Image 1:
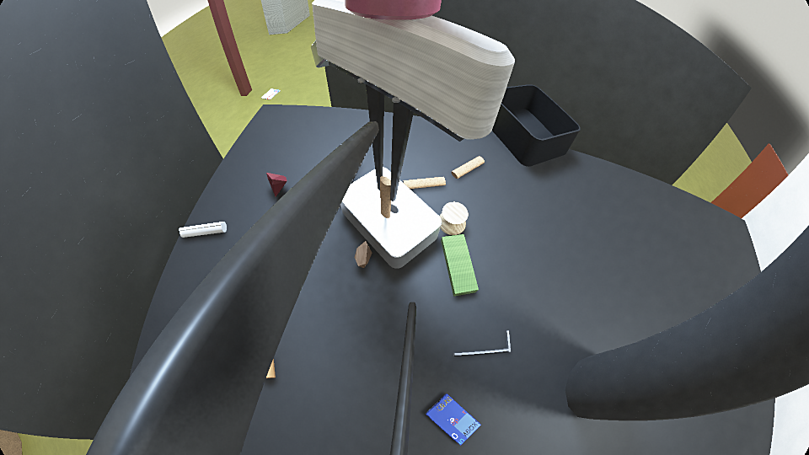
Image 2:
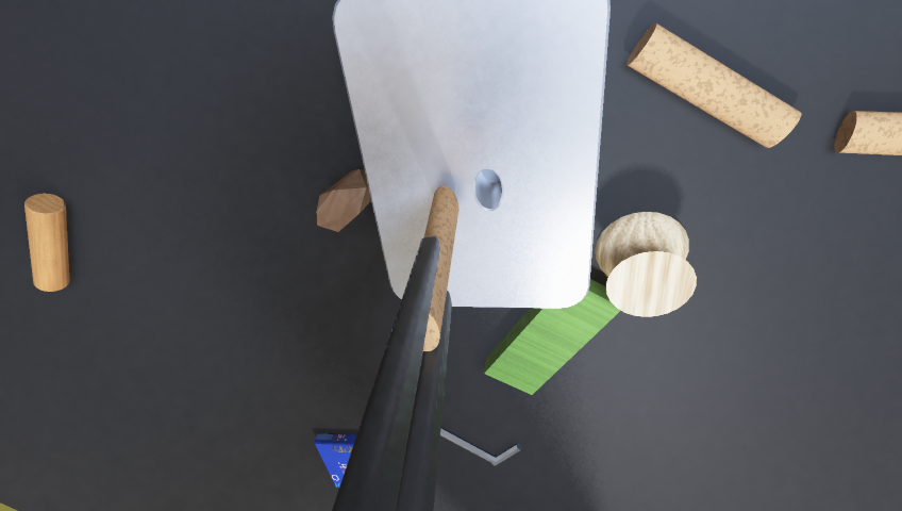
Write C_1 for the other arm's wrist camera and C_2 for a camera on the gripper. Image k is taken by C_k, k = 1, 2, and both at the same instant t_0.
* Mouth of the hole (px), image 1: [393, 208]
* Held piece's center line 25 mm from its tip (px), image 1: [385, 199]
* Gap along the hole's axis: 4.6 mm
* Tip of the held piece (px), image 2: [446, 205]
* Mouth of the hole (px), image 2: [488, 190]

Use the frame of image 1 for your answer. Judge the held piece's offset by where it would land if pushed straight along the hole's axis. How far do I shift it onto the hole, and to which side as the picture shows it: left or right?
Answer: 8.5 mm to the right

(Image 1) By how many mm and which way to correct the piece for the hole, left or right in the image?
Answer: 8.5 mm right
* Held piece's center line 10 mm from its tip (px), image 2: [442, 223]

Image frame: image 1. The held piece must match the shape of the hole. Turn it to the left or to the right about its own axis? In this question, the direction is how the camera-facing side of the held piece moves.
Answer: Left

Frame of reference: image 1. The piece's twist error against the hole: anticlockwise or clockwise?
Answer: The twist error is anticlockwise.
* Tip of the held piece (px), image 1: [385, 213]
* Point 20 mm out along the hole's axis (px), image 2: [482, 227]

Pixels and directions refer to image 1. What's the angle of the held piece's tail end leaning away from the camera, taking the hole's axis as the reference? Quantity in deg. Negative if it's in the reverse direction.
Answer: 2
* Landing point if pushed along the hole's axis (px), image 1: [385, 216]

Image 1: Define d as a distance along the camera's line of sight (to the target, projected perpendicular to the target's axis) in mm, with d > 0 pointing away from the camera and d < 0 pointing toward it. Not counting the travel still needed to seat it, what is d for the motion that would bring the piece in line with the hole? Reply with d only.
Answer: 9.5
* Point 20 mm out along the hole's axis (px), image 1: [393, 197]
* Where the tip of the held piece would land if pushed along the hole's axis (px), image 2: [448, 197]

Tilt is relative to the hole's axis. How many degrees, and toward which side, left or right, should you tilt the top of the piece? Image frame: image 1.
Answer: 2 degrees, left
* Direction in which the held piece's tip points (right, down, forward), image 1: [-0.06, 0.53, 0.85]

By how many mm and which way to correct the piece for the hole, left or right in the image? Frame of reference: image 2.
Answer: 11.6 mm right

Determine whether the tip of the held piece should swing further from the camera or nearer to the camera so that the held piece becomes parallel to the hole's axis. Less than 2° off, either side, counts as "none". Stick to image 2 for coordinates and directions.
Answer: none
